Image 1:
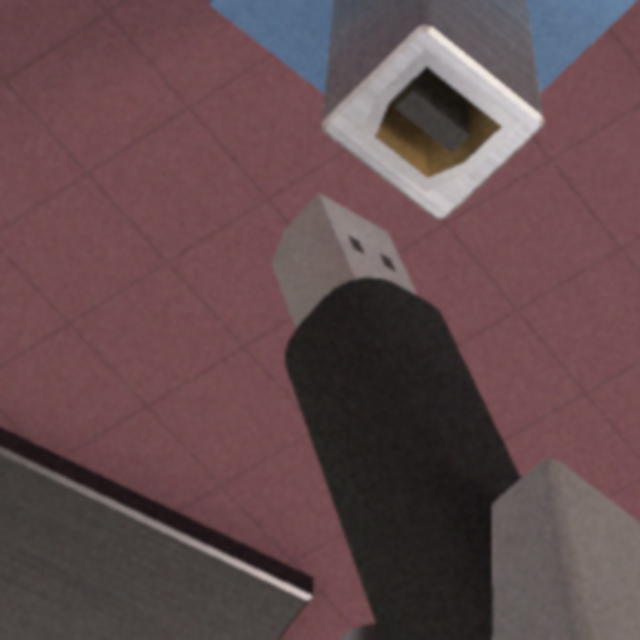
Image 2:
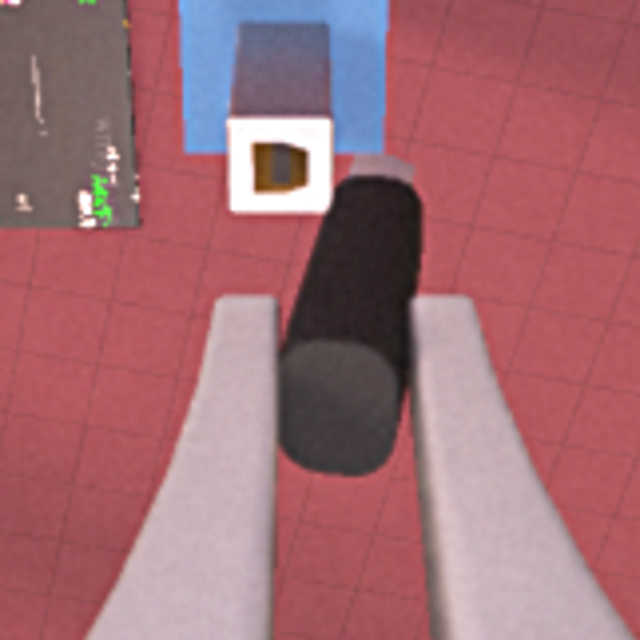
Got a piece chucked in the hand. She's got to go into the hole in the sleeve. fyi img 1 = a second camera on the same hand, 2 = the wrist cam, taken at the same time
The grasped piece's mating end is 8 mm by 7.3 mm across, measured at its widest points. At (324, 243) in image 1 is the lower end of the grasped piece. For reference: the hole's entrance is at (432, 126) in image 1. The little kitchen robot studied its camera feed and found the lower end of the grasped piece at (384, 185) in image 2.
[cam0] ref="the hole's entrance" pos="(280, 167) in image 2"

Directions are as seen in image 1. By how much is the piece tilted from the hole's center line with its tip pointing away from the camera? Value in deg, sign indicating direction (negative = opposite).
-4

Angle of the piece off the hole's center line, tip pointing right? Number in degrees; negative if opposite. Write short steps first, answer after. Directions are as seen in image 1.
Tip at (324, 243)
30 mm back along its center line: (437, 514)
If it were straight, that would be at (303, 505)
The difference has a component of 134.1 px right
At about 14.91 px/mm, that's 134.1 / 14.91 = 9.0 mm
Its rear end leans asin(9.0 / 30) = 17° that way, so its tip points left
Final answer: -17

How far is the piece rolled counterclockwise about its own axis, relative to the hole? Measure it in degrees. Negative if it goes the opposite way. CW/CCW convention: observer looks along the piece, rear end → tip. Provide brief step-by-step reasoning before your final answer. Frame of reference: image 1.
Across its tip, its midline runs from (296, 275) to (352, 211)
Matched to the hole, that would run from (296, 275) to (352, 211)
So it's rolled about 0°
Final answer: 0

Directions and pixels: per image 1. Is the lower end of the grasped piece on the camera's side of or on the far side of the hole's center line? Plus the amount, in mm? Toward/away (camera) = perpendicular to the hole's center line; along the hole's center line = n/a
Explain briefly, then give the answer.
Image 1: tip at (324, 243), hole at (432, 126)
Image 2: tip at (384, 185), hole at (280, 167)
Let g be the gap along the axis, d the offset away from image 1's camera, and s the offset to the right in image 1
s ≈ -8.7 mm
In image 1 it looks 9.2 mm out along the axis: 0.51 g + 0.86 d + 0.05 s = 9.2
In image 2 it looks 1.7 mm out along the axis: 0.59 g - 0.54 d - 0.6 s = 1.7
Solving: g = 2.8 mm, d = 9.6 mm
Final answer: far side, 9.6 mm
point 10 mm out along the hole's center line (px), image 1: (434, 194)
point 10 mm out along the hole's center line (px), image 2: (278, 220)
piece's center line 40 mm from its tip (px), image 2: (347, 352)
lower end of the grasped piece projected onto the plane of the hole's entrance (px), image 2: (383, 170)
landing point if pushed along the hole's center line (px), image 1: (325, 223)

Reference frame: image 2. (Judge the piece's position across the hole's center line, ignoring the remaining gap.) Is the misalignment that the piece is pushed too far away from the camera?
Yes

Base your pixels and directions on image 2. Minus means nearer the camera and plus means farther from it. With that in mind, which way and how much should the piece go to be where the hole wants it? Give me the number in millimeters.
-0.9 mm
